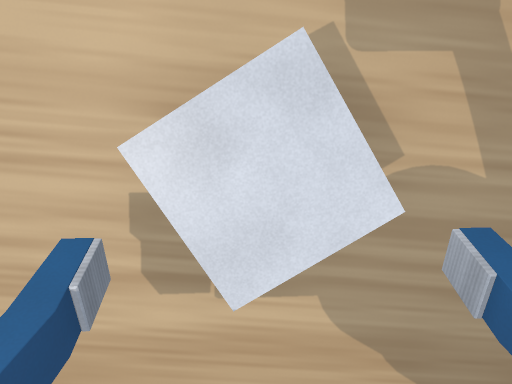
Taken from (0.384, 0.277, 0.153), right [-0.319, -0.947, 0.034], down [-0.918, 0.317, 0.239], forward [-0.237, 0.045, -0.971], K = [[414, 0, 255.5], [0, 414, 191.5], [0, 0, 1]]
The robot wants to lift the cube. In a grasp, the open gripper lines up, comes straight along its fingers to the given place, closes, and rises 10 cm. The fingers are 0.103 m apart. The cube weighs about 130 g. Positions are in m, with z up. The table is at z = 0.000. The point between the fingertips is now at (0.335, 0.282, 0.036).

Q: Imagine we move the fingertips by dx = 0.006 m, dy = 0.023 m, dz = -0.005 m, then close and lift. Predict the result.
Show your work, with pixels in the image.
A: Open fingertips: (34, 258) and (363, 249)
Their height above the table: 0.031 m
Way in: clear.
The fingers overlap it by 0.022 m from their tips.
They meet a corner or a slope.
That's too steep for friction to hold.
Answer: It slips out as the fingers close.

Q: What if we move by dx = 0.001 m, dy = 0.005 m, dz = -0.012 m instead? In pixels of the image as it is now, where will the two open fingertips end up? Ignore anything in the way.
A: (102, 245) and (413, 237)
